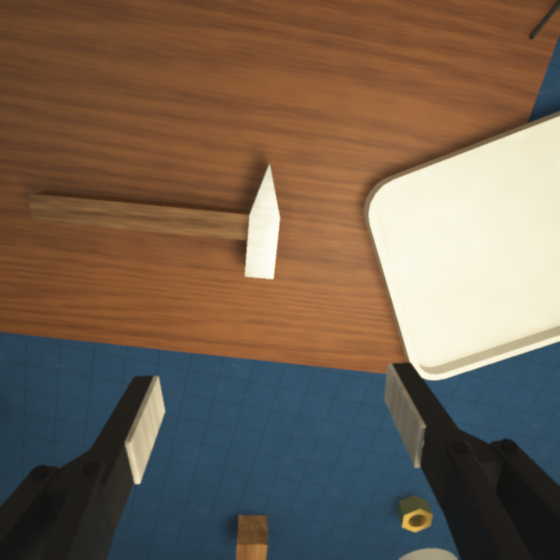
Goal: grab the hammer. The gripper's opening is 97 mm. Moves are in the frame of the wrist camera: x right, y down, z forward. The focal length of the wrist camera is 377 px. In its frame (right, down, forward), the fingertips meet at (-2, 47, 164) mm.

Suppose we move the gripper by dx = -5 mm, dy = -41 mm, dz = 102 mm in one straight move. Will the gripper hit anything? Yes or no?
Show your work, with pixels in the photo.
Path of the gripper's tip: (274, 387) to (270, 288)
Height above the table: 161 mm to 51 mm
Nothing is in the way.
Answer: No

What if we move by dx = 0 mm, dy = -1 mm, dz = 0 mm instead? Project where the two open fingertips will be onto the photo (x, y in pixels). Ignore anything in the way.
(162, 392) and (385, 380)

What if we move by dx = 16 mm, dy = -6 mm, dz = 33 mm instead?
(212, 362) and (398, 353)
